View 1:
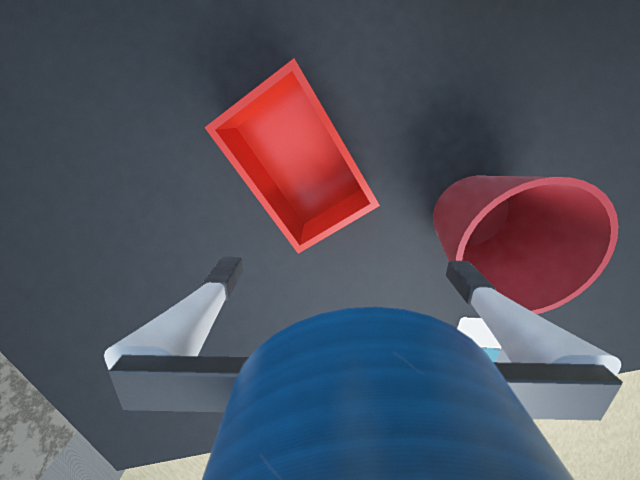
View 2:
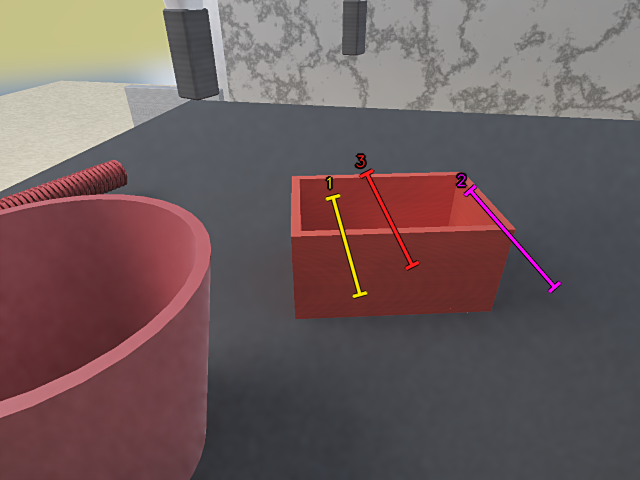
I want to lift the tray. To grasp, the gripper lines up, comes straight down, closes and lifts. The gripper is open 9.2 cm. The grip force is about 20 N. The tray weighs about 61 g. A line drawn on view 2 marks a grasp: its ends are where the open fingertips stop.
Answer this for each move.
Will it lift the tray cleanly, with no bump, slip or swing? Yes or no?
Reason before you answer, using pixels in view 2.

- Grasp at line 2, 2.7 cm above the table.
Open fingertips: [470, 190] and [554, 287]
Way in: clear.
Between the pads: nothing. They close 1.0 cm to the side of it.
Answer: No
